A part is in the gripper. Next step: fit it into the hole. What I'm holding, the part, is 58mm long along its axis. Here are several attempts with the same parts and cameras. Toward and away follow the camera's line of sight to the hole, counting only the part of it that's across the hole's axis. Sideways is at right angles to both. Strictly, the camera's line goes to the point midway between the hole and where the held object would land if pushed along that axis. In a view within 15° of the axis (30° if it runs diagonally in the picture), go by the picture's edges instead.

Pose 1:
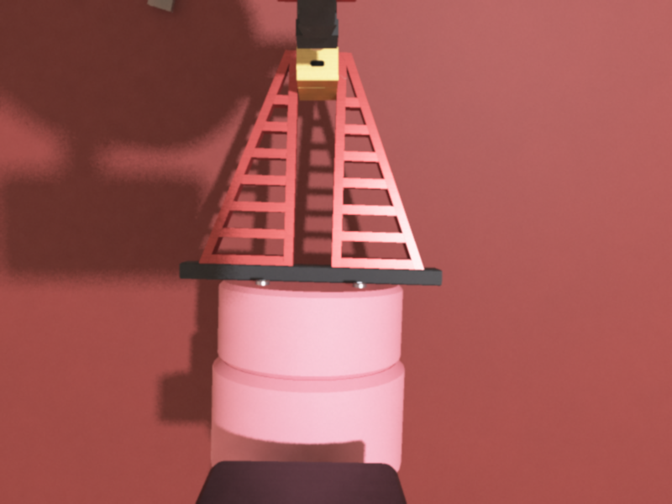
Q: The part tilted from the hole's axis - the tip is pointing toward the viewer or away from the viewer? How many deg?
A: 0.0 degrees
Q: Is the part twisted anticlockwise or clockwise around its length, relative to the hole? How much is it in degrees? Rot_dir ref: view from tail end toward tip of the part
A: 0.0 degrees
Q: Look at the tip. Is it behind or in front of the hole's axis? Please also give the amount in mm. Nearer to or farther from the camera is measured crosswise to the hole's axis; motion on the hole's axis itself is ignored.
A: in front, 0.1 mm
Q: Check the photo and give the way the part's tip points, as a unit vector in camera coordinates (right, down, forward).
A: [-0.03, 0.00, 1.00]

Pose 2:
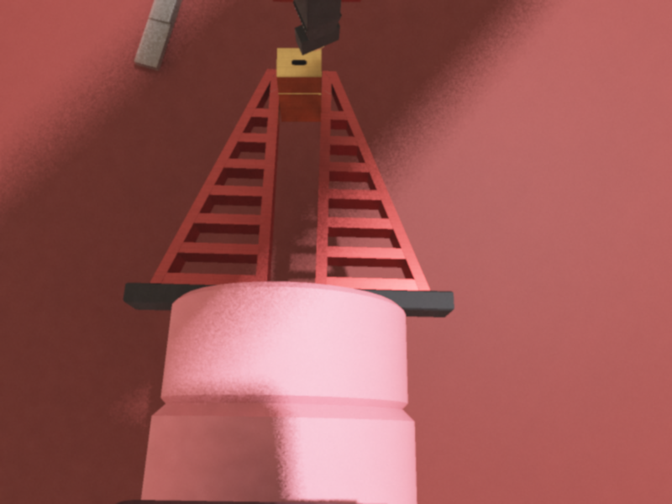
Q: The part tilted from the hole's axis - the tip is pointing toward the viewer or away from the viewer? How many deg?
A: away, 21.5 degrees
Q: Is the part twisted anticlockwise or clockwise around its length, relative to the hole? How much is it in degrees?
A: anticlockwise, 23.3 degrees
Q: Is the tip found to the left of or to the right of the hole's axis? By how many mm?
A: right, 5.9 mm
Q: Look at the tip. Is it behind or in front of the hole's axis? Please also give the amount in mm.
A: behind, 2.8 mm
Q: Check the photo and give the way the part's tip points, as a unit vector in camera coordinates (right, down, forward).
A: [-0.03, 0.00, 1.00]

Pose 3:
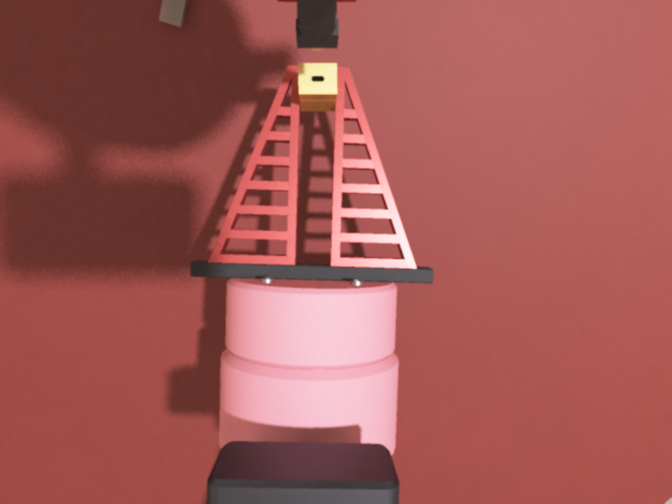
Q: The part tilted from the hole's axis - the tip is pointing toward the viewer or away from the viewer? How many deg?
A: 0.0 degrees
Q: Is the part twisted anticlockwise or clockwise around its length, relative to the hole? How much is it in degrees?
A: 0.0 degrees
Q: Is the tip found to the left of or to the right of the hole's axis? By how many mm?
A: 0.0 mm
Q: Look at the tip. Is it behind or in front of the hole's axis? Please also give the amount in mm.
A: 0.0 mm
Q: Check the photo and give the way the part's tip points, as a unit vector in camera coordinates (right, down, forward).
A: [-0.03, 0.00, 1.00]

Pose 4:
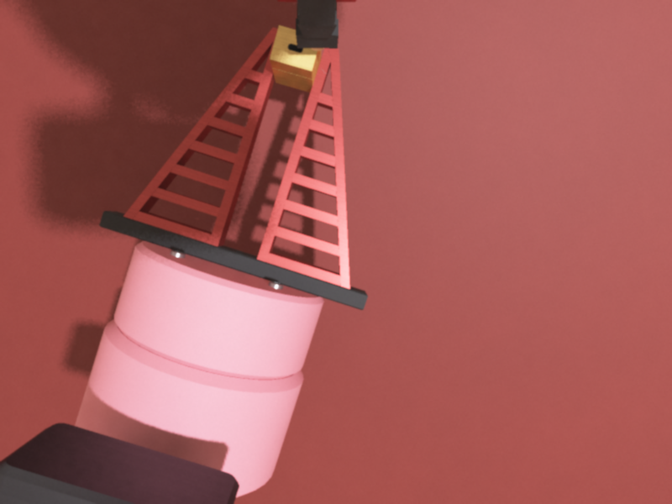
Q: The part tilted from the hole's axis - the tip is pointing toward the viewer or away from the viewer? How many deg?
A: 0.0 degrees
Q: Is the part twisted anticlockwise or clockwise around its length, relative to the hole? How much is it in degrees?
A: anticlockwise, 15.7 degrees
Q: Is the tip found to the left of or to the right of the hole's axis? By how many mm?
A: right, 7.0 mm
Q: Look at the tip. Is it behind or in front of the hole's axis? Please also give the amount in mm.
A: in front, 2.2 mm
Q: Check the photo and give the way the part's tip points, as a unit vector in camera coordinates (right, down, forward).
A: [-0.03, 0.00, 1.00]

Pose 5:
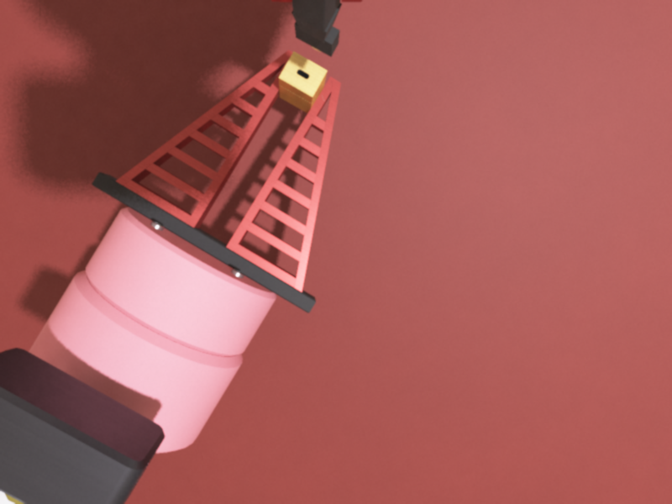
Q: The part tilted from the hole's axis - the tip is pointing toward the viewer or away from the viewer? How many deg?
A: away, 0.9 degrees
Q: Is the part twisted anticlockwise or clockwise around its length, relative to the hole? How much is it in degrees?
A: anticlockwise, 0.5 degrees
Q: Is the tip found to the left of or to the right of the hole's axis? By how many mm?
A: right, 3.8 mm
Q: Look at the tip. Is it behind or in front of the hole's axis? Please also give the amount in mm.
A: in front, 1.1 mm
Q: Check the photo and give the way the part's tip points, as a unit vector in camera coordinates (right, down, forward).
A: [-0.03, 0.00, 1.00]

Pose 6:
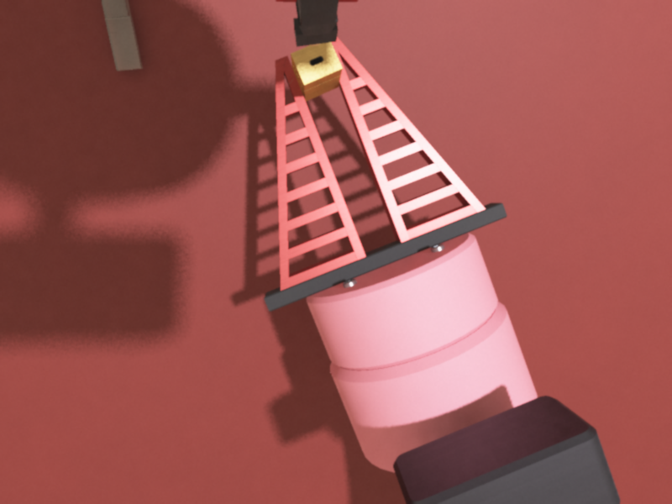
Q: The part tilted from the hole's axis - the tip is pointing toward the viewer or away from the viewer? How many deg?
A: 0.0 degrees
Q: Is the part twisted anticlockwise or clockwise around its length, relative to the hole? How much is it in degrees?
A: clockwise, 15.6 degrees
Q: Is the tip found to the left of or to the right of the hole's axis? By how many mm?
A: left, 0.7 mm
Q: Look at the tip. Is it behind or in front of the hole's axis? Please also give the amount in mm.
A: behind, 1.4 mm
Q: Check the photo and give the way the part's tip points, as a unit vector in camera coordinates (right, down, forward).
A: [-0.05, -0.05, 1.00]

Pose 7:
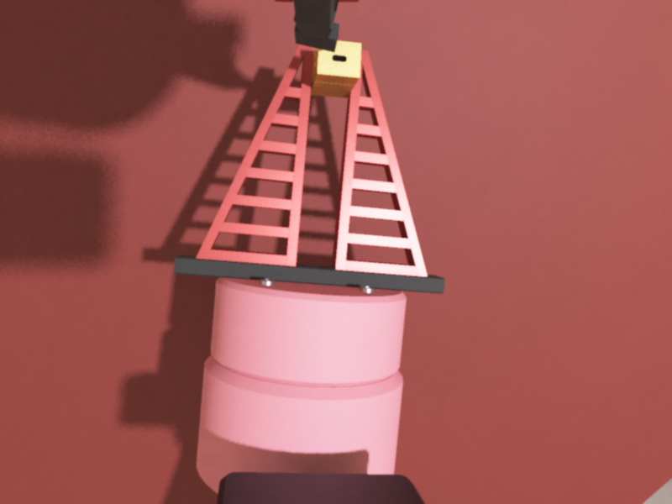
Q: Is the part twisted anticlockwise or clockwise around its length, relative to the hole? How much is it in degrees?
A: clockwise, 10.1 degrees
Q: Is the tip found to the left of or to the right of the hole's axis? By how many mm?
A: left, 7.6 mm
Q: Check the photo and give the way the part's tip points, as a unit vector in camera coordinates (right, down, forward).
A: [-0.03, 0.00, 1.00]

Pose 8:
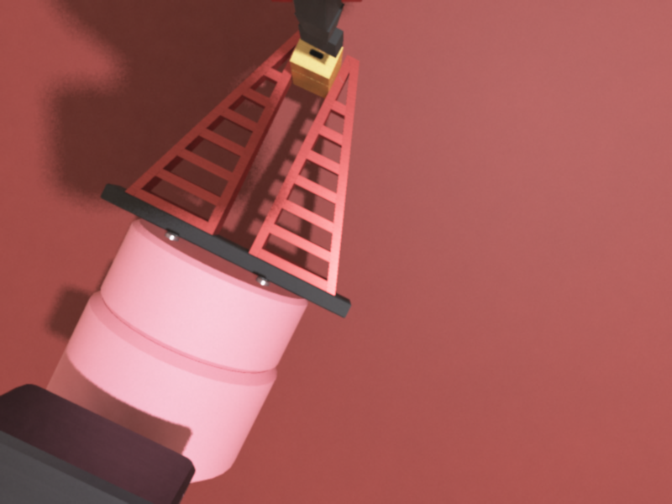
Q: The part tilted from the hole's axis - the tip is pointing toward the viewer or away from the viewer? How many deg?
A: toward, 1.0 degrees
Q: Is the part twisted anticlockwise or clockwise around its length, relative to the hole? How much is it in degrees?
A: clockwise, 4.4 degrees
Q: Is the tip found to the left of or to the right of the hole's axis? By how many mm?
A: right, 1.9 mm
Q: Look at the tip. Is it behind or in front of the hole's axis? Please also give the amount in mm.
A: in front, 1.7 mm
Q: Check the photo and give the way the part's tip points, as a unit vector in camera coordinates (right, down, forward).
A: [0.00, 0.02, 1.00]
